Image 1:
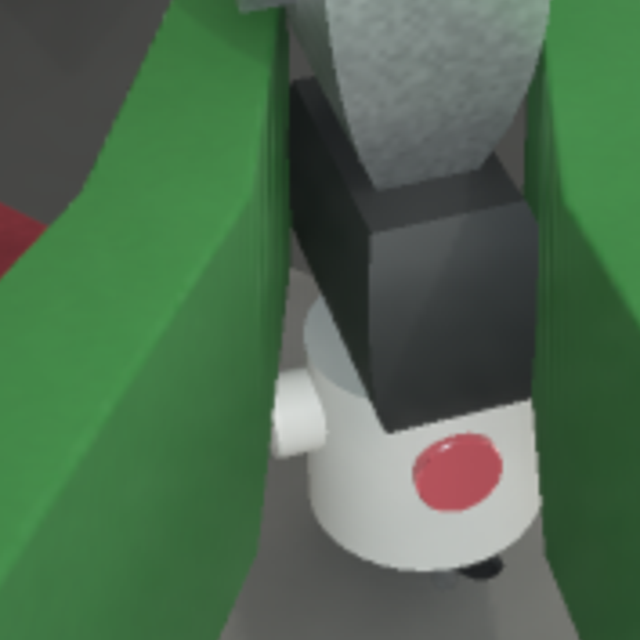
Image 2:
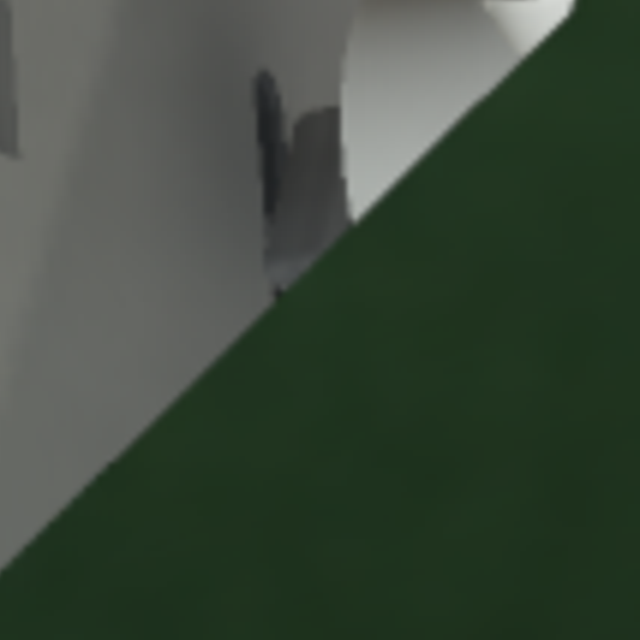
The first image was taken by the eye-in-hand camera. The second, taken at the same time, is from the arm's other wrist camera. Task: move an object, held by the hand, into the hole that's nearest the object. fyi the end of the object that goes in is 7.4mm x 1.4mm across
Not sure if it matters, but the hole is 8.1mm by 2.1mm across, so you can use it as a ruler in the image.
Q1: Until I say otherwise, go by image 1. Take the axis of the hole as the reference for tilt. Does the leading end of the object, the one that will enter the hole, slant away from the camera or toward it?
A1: away

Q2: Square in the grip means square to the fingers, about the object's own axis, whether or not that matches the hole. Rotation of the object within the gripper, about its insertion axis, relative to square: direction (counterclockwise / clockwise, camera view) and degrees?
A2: counterclockwise, 17°

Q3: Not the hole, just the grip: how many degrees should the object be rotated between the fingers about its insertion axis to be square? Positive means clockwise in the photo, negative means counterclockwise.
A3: 17°

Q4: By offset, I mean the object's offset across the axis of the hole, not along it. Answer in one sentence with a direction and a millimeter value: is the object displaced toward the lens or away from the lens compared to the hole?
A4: It is displaced 1.7 mm toward the lens.

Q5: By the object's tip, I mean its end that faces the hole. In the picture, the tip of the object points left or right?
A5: right

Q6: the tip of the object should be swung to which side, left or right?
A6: left

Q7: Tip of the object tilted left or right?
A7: Right

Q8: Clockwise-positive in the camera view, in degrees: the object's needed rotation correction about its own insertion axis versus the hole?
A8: -33°
